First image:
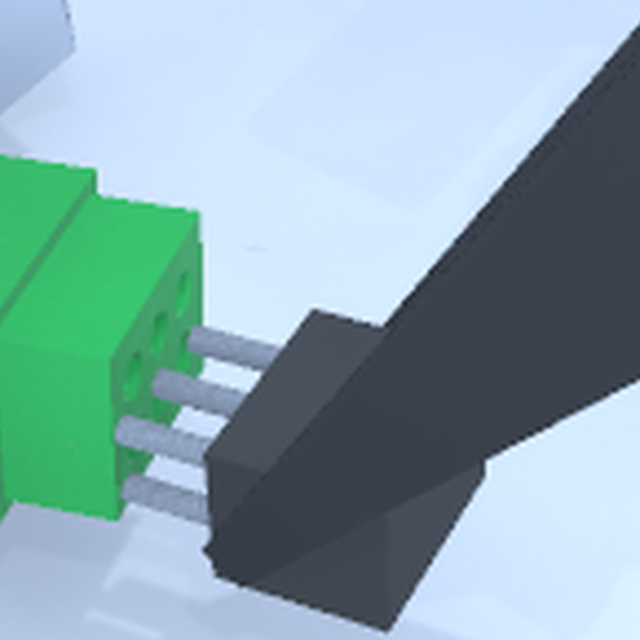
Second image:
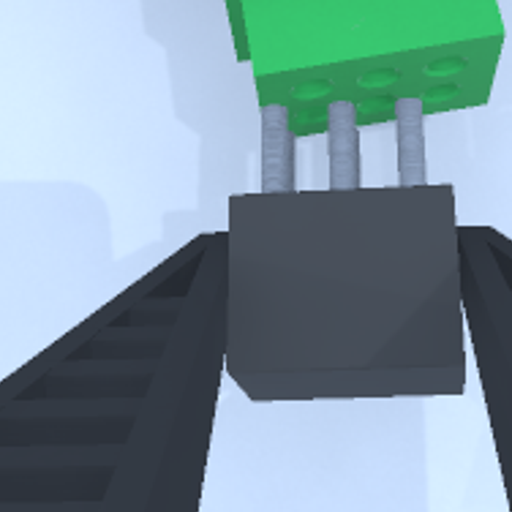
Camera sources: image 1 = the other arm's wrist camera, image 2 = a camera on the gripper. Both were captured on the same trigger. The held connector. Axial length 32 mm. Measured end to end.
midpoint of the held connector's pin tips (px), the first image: (161, 411)
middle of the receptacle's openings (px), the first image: (160, 363)
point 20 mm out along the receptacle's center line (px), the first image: (341, 396)
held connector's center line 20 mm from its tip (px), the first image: (334, 461)
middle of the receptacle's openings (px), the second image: (378, 91)
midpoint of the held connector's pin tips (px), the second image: (343, 119)
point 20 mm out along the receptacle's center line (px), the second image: (413, 250)
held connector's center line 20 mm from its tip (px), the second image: (348, 281)
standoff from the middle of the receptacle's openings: 2 mm
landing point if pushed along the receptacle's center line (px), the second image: (341, 106)
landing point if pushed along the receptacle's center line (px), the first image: (146, 409)
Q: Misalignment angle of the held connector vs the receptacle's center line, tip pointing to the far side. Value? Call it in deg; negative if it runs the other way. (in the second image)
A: 1.3
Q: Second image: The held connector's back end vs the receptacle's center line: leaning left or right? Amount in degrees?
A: left, 8.9°
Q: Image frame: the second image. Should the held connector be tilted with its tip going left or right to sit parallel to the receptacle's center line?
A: left
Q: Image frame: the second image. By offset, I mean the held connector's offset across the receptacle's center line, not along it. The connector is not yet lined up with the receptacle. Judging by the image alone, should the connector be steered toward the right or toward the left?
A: Toward the right
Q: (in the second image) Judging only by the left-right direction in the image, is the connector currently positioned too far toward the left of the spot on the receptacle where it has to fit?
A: Yes
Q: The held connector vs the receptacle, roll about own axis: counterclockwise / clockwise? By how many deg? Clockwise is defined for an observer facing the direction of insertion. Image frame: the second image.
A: counterclockwise, 4.2°
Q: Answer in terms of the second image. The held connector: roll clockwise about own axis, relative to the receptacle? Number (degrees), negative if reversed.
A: -4.2
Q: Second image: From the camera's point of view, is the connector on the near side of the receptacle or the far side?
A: The far side.
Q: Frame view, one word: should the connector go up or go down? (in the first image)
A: up
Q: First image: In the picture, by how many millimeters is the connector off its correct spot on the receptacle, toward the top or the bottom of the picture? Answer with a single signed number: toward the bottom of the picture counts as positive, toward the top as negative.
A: +5 mm
